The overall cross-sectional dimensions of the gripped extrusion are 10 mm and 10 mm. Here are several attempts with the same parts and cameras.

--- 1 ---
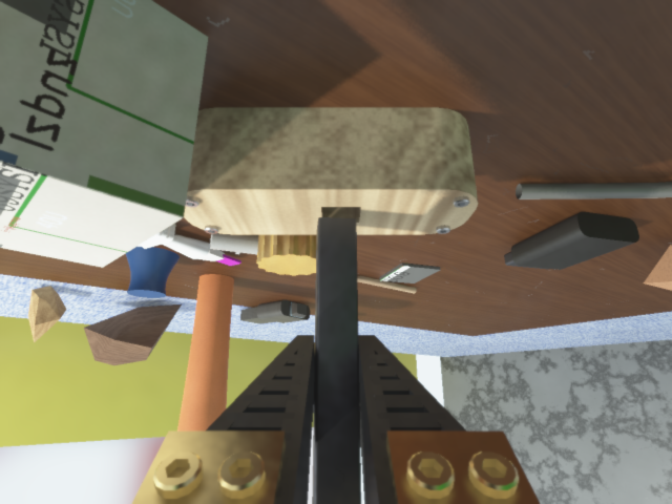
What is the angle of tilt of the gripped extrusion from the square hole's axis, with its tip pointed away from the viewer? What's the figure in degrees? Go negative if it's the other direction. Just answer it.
0
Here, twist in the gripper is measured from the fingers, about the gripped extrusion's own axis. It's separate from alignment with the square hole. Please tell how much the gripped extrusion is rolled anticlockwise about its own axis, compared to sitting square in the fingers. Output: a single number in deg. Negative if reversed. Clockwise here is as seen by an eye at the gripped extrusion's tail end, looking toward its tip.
-5
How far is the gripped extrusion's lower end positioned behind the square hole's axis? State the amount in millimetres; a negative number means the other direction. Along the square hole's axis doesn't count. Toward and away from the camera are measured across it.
1
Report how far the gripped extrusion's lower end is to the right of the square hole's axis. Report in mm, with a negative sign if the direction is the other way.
-1
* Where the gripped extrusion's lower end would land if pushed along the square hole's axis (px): [335, 216]
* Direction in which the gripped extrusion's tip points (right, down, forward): [0.00, -0.94, 0.33]

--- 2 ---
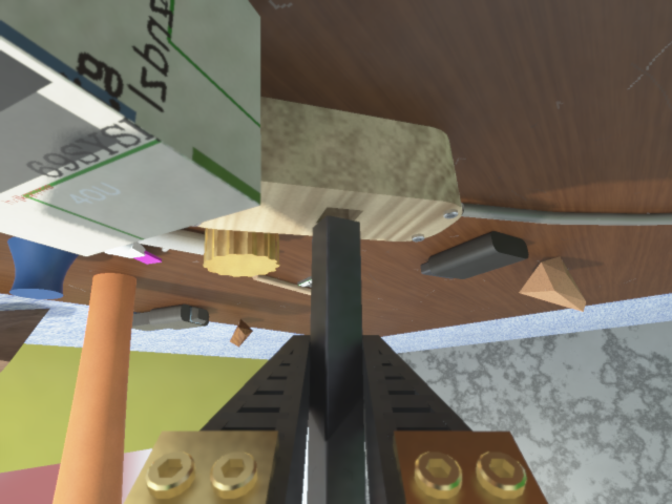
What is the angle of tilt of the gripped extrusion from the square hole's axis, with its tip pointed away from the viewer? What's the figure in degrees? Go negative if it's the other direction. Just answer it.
0
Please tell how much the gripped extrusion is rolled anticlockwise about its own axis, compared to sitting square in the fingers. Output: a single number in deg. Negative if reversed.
-27
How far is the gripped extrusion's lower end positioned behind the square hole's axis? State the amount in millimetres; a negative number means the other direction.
-1
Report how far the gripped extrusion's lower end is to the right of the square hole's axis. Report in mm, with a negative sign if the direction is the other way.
-1
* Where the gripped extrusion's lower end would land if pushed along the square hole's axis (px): [335, 215]
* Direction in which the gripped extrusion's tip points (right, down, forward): [0.00, -0.94, 0.33]

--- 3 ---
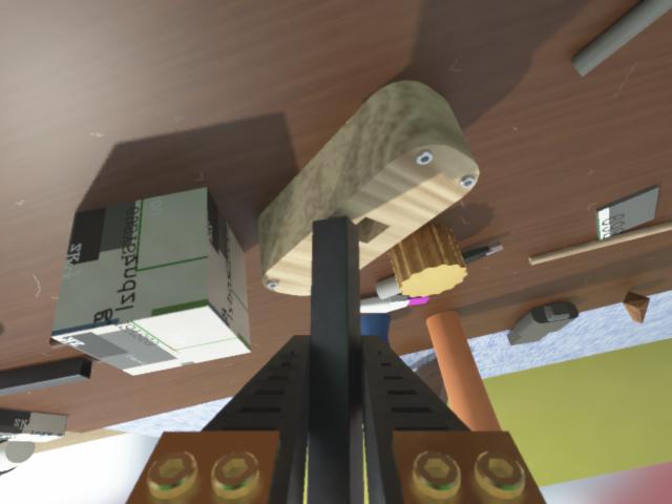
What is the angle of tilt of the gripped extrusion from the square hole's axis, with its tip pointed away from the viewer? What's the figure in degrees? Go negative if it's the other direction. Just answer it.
-10
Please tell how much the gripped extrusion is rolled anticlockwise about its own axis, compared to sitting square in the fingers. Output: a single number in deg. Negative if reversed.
22
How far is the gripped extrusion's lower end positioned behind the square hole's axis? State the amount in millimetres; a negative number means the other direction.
-10
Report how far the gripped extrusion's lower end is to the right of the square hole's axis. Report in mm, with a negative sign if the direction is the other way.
-8
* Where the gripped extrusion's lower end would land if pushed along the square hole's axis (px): [334, 217]
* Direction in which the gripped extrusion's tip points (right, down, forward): [0.00, -0.94, 0.33]

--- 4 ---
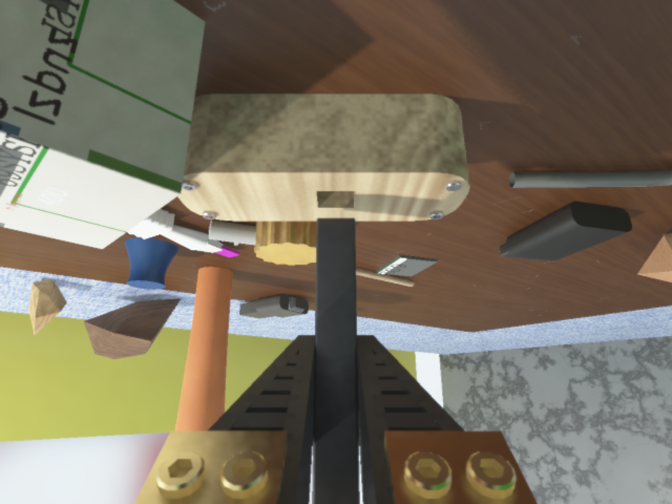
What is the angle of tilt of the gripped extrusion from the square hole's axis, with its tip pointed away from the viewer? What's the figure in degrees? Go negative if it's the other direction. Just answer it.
0
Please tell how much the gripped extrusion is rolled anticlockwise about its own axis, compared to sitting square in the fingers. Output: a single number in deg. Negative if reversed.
0
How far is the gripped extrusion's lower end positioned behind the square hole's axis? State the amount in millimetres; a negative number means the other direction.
0
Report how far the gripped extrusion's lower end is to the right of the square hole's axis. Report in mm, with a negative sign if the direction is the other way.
0
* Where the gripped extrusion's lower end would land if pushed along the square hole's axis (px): [336, 199]
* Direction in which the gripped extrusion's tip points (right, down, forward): [0.00, -0.94, 0.33]

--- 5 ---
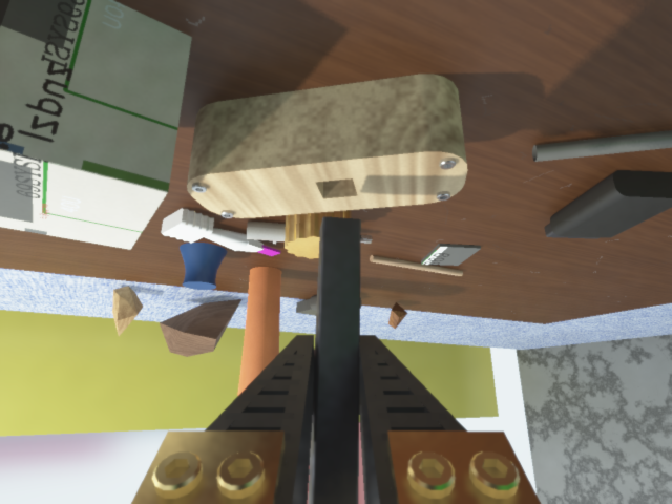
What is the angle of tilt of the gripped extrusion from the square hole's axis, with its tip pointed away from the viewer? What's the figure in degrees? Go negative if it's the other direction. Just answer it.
0
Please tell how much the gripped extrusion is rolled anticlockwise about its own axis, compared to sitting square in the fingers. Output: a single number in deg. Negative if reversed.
-7
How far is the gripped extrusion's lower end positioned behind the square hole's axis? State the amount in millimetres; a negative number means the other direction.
-2
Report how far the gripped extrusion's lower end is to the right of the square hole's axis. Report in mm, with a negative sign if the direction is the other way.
1
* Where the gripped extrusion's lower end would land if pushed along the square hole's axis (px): [339, 185]
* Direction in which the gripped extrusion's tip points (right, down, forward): [0.03, -0.95, 0.32]

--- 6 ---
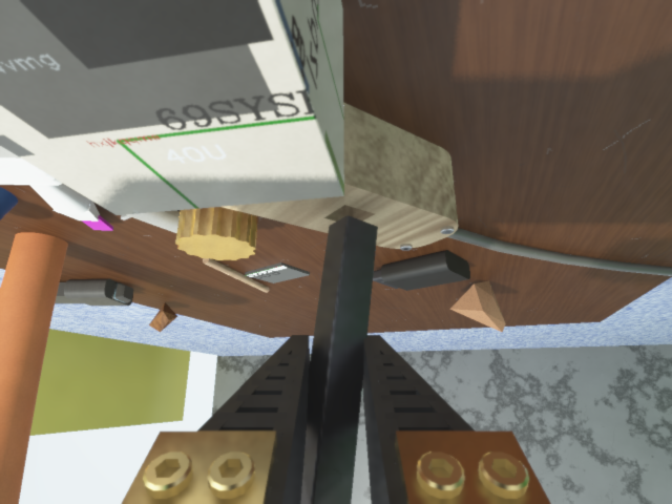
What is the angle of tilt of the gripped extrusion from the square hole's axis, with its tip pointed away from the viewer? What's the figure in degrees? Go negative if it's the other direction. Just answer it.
1
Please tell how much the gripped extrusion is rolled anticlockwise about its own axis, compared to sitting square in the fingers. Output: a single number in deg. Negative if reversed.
-31
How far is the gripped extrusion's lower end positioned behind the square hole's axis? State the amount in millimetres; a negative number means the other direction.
-3
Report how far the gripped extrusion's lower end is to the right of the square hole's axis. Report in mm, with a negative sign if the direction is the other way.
1
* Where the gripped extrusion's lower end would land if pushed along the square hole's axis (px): [352, 211]
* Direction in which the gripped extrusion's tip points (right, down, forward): [0.12, -0.93, 0.33]

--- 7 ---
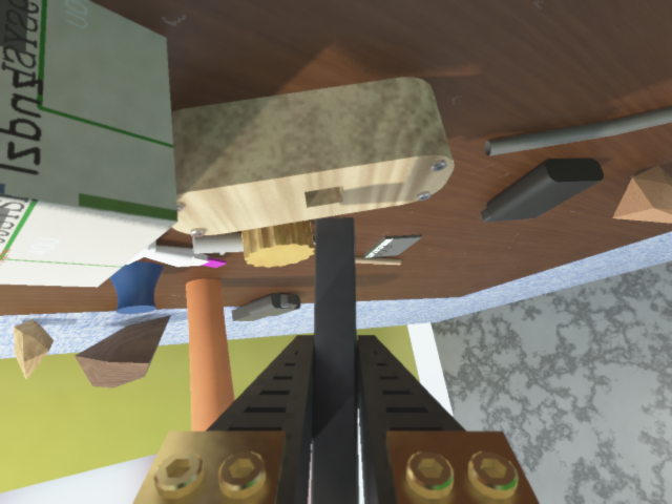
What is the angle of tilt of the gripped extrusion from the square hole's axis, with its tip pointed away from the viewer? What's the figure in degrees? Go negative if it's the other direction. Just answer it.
3
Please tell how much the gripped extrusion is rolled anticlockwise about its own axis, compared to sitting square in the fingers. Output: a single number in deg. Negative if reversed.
4
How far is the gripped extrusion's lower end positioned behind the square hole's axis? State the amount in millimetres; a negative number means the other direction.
1
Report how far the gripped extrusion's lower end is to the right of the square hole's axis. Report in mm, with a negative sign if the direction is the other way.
2
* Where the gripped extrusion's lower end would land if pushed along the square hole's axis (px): [330, 197]
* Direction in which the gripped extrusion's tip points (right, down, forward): [0.00, -0.94, 0.33]

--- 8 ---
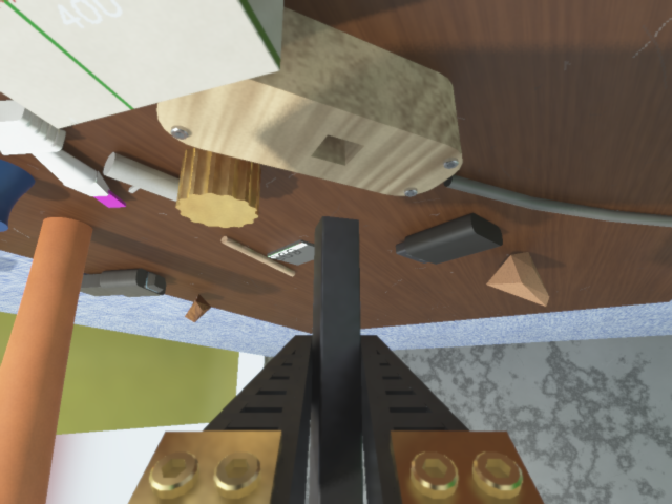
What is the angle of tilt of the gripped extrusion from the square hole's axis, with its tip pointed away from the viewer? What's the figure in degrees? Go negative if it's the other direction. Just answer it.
-2
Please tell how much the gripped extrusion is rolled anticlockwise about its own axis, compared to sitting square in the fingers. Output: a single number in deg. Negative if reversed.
-15
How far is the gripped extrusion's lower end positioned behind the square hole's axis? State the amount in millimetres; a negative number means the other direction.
10
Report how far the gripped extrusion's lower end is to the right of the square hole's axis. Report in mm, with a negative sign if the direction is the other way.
0
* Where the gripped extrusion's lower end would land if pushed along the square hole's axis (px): [335, 172]
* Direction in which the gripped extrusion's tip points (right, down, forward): [0.00, -0.95, 0.32]
